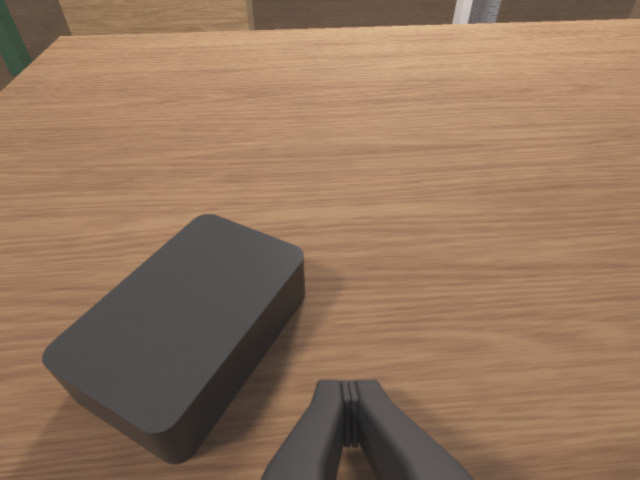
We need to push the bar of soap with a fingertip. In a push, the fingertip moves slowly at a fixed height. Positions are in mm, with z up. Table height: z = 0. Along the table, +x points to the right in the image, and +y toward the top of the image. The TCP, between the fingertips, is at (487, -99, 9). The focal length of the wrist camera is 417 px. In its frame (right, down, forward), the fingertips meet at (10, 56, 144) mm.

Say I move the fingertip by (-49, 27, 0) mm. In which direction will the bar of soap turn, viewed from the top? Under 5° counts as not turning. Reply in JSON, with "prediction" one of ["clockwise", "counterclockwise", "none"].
{"prediction": "none"}

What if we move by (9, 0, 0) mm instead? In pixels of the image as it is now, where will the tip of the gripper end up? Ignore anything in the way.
(373, 401)
